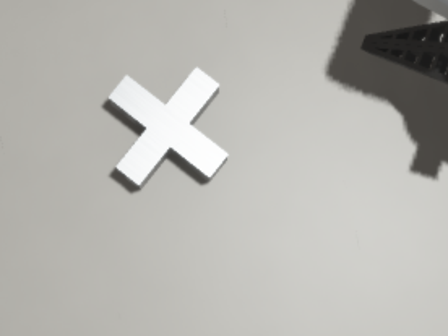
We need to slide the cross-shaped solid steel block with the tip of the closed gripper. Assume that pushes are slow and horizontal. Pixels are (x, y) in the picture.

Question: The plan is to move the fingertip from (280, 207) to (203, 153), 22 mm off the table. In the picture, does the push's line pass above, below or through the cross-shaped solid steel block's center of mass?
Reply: Through it

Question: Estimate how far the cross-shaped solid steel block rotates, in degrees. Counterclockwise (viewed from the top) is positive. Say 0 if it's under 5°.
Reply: 0
